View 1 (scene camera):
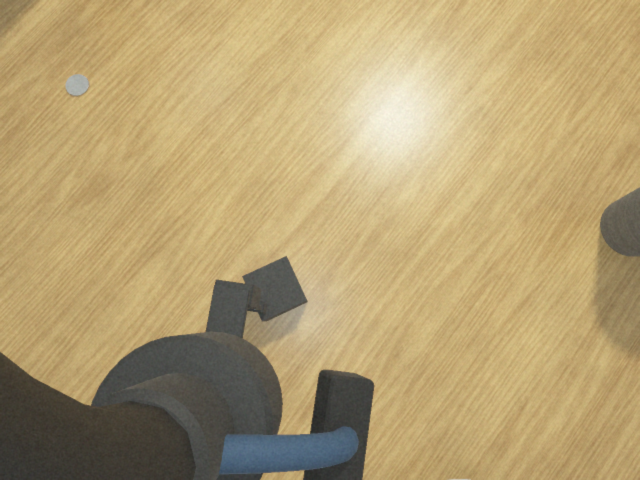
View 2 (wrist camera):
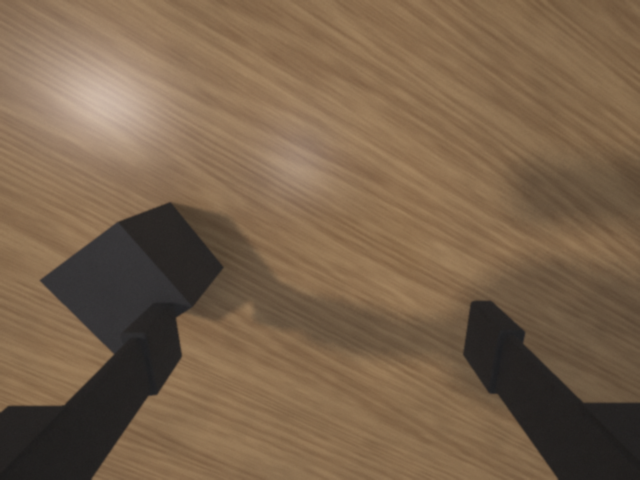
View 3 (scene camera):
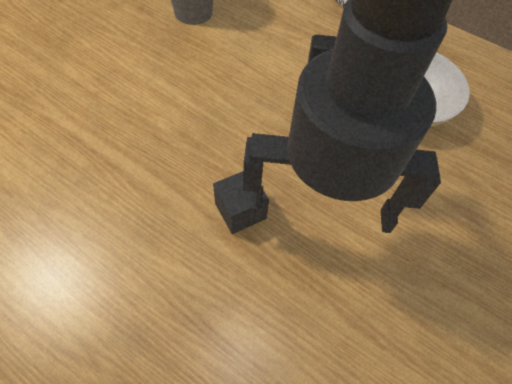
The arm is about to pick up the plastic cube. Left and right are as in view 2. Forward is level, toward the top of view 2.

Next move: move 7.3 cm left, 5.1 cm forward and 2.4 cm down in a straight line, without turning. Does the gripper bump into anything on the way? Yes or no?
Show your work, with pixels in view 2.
Path of the gripper's tip: (322, 329) to (140, 187)
Height above the table: 3.9 cm to 1.6 cm
After 0.1 cm, a finger hits the plastic cube at (169, 301).
Answer: Yes
